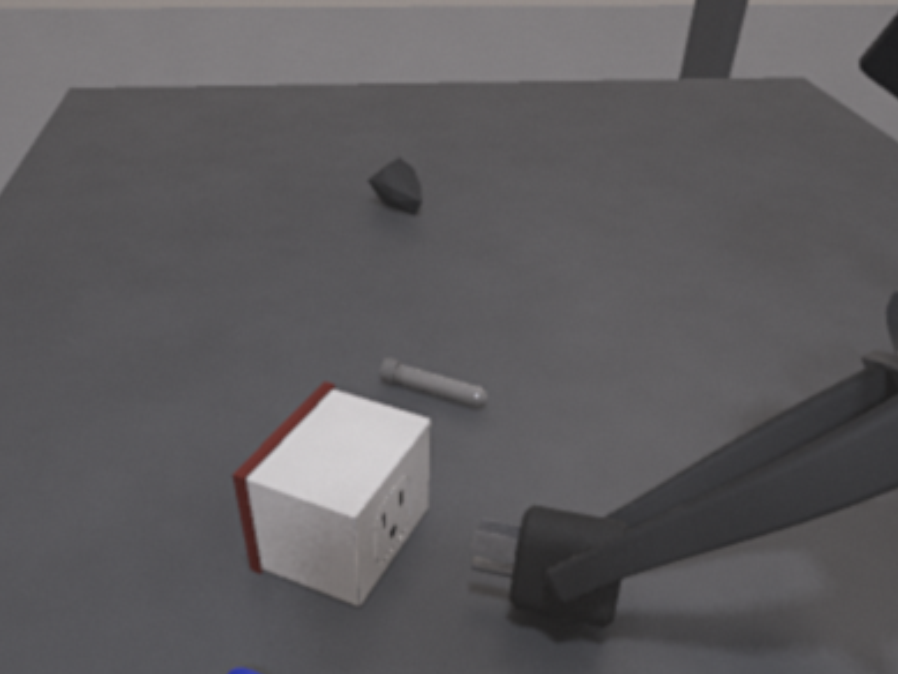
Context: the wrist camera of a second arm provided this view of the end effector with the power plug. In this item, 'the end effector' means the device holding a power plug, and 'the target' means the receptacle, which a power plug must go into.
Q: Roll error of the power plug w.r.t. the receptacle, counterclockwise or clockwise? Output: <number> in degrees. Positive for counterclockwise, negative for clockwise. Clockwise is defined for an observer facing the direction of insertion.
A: -24
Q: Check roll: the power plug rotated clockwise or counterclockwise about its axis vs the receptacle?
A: clockwise
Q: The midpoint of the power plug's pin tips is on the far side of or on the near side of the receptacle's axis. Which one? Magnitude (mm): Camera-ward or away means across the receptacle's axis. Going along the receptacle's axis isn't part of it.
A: Hard to tell from this view: somewhere between 6 mm to the near side and 4 mm to the far side. A closer look or another angle would help.
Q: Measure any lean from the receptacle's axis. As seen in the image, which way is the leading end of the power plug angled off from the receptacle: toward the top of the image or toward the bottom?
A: bottom
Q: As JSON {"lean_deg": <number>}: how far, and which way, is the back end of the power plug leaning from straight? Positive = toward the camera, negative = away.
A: {"lean_deg": -6}
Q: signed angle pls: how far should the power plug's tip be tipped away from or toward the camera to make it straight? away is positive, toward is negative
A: +6°
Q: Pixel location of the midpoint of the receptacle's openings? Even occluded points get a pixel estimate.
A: (392, 519)
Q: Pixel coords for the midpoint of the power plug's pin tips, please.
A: (474, 546)
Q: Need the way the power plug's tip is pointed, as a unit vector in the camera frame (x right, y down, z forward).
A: [-0.96, -0.18, 0.19]
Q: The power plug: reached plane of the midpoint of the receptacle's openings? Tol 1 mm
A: no
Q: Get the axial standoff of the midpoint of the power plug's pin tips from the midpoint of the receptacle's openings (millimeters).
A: 30 mm
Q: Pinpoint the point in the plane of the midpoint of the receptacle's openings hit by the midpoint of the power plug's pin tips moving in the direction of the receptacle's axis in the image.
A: (395, 519)
